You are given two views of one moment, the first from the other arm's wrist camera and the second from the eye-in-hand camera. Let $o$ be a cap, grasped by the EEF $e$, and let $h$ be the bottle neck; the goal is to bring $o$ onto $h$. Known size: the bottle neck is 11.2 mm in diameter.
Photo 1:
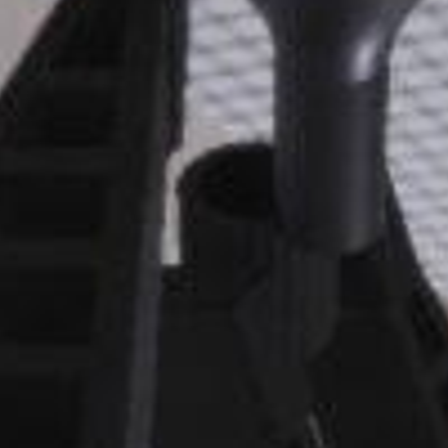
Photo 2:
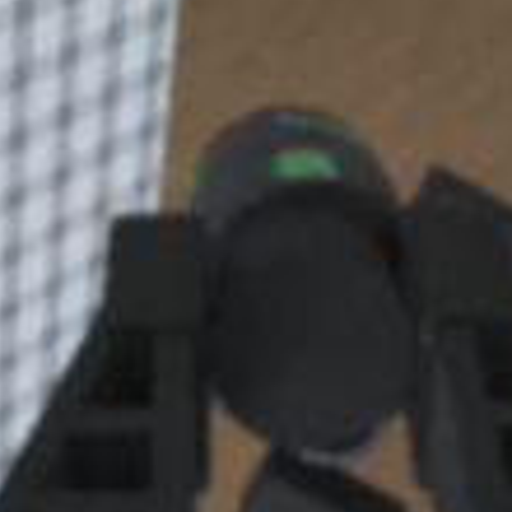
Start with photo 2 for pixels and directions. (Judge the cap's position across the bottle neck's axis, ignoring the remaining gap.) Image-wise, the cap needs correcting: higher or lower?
Lower
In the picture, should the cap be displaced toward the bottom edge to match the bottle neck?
Yes
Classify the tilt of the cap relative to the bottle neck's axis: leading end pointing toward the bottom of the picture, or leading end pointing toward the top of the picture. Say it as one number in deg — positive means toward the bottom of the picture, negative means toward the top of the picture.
-1
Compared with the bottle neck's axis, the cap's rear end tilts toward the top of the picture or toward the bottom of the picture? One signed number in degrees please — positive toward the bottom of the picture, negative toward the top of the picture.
1
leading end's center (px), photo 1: (256, 183)
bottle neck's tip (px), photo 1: (328, 223)
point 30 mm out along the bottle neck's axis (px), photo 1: (324, 447)
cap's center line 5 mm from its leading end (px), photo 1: (257, 222)
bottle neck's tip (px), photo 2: (333, 408)
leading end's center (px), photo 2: (302, 303)
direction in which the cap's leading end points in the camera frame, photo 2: [0.00, -0.25, 0.97]
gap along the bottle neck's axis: 0.3 mm
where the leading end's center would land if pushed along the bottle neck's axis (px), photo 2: (302, 302)
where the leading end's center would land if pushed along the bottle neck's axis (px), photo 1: (256, 181)
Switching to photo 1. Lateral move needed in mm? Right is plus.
7.5 mm
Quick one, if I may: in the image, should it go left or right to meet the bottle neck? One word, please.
right
